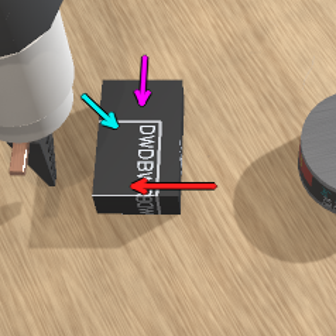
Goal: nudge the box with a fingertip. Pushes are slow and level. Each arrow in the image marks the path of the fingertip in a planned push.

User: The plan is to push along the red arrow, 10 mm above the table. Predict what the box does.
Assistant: It slides, and turns clockwise by about 30° (seen from above).

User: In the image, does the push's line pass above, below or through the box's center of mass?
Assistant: Below it

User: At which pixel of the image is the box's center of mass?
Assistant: (140, 145)

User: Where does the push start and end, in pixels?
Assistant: From (213, 186) to (133, 186)
